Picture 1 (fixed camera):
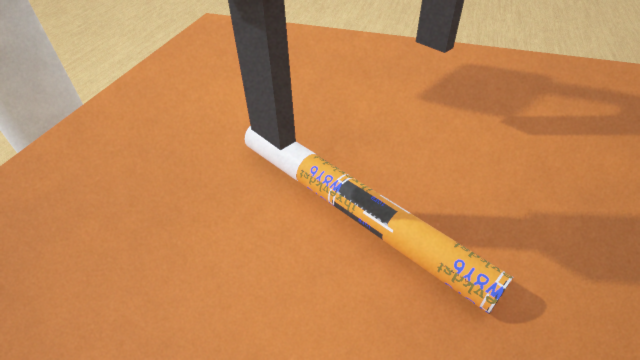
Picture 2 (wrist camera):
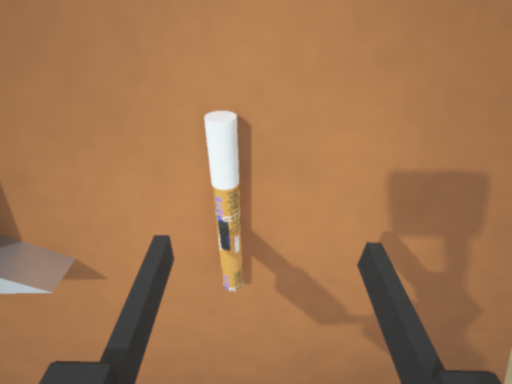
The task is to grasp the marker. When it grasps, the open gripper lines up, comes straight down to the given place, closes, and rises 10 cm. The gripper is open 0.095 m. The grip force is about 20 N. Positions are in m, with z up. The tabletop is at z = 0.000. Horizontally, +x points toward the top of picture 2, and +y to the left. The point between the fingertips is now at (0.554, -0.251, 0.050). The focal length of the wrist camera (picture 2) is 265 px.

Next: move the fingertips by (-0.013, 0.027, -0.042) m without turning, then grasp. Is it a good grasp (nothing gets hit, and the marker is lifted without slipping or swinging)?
Yes
